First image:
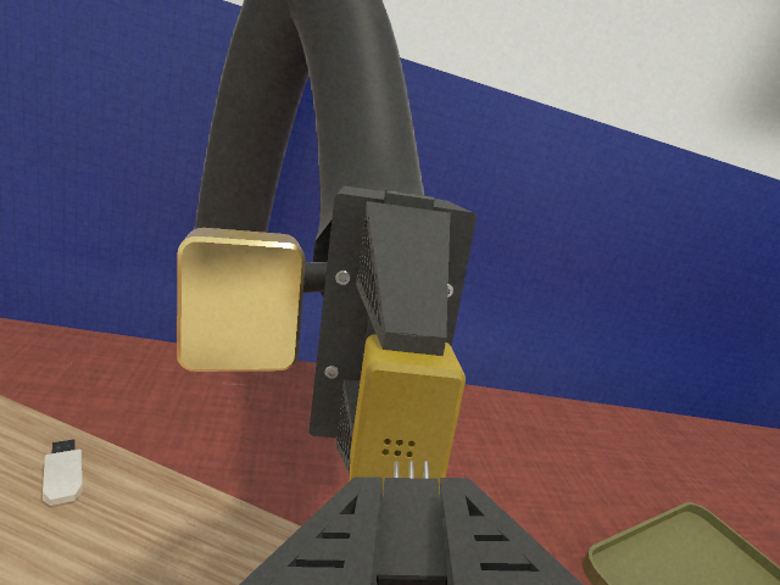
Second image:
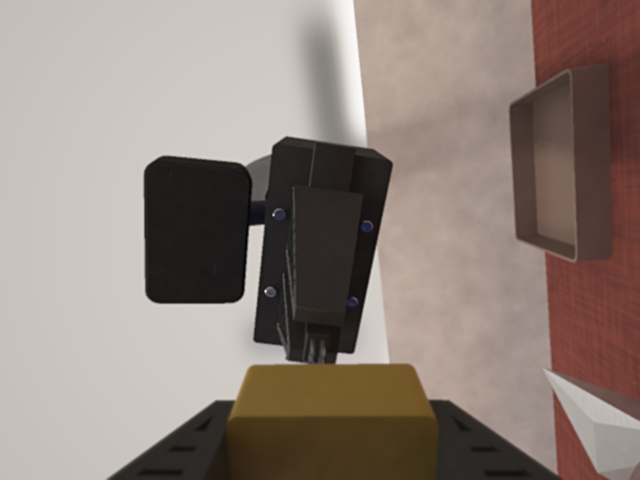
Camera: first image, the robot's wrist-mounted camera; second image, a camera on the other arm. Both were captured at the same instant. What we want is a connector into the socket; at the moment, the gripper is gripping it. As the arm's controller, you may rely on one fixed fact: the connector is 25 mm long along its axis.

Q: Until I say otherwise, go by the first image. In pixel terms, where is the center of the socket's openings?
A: (398, 448)
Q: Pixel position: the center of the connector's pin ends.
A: (411, 469)
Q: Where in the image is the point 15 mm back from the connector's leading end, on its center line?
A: (411, 534)
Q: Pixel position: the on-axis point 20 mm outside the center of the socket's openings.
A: (407, 521)
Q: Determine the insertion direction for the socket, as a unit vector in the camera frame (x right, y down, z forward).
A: [-0.06, -0.28, 0.96]
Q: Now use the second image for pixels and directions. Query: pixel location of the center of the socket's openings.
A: (340, 399)
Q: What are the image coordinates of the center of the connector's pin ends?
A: (316, 364)
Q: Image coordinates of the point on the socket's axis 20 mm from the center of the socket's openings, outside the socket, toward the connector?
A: (337, 349)
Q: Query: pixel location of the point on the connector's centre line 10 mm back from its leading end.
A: (316, 340)
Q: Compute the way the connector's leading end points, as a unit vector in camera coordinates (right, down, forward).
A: [0.00, 0.33, -0.95]
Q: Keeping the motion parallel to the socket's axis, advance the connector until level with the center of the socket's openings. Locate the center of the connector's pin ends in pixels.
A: (314, 401)
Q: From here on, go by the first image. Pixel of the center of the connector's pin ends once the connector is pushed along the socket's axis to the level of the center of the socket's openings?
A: (404, 426)
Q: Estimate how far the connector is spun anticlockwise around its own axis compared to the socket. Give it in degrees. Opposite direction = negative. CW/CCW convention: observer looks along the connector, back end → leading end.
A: 9.3
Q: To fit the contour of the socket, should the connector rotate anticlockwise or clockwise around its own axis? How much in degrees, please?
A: 9.3 deg clockwise
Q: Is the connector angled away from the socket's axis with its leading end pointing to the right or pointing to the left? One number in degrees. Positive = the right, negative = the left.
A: 5.4
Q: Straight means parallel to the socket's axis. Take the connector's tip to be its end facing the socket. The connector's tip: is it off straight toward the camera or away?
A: Away, by 2.5°.
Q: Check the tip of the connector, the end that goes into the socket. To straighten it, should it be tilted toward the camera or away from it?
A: Toward the camera
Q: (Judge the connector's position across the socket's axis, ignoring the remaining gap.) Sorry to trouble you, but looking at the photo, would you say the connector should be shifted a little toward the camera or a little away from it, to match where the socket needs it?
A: away
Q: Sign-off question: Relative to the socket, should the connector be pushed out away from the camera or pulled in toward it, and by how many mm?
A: Out away from the camera, 5 mm
